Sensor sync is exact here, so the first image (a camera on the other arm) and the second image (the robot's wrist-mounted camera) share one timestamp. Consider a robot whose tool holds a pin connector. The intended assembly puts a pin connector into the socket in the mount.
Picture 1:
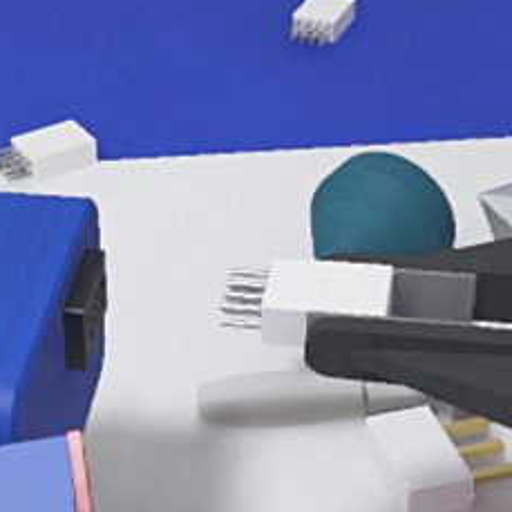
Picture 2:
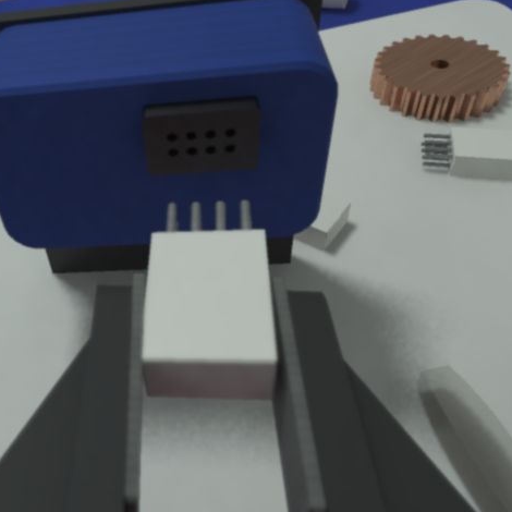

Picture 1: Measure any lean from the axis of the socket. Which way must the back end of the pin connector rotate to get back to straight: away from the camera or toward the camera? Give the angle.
Away from the camera, 4.0°

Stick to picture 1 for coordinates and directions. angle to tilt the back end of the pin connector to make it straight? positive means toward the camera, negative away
-4.0°

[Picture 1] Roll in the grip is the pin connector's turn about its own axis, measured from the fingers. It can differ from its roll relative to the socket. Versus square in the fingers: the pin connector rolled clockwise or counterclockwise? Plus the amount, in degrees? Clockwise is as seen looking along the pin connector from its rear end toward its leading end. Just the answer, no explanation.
counterclockwise, 7.3 degrees

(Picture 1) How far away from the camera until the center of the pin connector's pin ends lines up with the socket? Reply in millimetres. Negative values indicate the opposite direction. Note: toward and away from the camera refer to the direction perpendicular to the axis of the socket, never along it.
2.9

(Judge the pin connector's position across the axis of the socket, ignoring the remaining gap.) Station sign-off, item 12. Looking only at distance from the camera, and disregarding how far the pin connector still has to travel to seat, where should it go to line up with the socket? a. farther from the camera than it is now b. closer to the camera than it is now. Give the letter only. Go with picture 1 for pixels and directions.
a

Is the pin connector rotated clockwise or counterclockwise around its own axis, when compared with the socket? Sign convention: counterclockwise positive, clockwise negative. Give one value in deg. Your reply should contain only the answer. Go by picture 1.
1.3

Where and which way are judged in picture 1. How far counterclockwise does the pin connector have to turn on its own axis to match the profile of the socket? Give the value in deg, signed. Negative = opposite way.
-1.3

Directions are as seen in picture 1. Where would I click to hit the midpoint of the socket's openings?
(96, 309)

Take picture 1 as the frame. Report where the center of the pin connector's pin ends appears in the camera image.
(225, 296)

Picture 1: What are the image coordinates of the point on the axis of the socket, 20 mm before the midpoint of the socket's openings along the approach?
(203, 317)

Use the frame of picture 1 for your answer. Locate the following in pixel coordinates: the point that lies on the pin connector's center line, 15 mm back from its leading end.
(308, 303)

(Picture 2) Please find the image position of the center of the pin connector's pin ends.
(208, 214)

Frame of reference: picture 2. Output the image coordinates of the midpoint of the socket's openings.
(201, 143)

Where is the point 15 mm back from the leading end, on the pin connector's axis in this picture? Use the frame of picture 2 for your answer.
(208, 289)

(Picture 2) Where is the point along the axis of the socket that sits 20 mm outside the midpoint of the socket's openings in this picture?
(207, 219)

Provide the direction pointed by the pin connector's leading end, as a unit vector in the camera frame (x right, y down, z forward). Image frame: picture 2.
[0.13, -0.69, 0.71]

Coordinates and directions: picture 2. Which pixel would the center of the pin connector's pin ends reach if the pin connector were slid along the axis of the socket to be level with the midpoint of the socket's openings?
(201, 121)

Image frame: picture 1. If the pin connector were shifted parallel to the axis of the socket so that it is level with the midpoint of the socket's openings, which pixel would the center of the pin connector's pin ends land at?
(95, 286)
